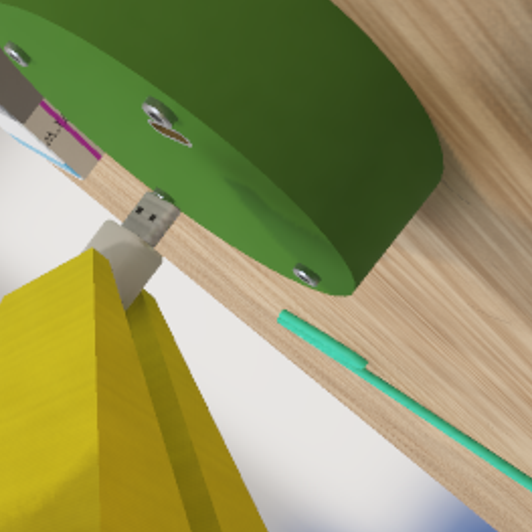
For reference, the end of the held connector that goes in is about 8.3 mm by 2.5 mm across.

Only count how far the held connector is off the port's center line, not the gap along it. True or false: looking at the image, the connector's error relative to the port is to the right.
True
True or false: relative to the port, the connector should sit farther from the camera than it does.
True
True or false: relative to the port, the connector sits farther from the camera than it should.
False
